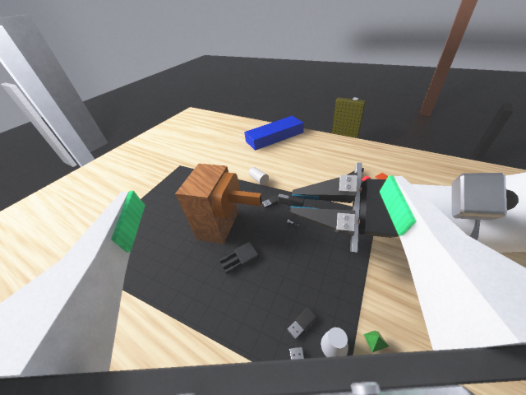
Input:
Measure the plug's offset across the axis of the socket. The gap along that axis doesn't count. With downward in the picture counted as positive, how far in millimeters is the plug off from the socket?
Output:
-4.4 mm

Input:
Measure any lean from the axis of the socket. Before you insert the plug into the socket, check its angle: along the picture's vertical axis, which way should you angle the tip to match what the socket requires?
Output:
Down

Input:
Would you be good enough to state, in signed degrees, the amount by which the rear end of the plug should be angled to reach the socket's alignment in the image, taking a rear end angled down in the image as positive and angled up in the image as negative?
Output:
-6°

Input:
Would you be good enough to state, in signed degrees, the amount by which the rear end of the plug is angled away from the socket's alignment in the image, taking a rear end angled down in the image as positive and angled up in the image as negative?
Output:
+6°
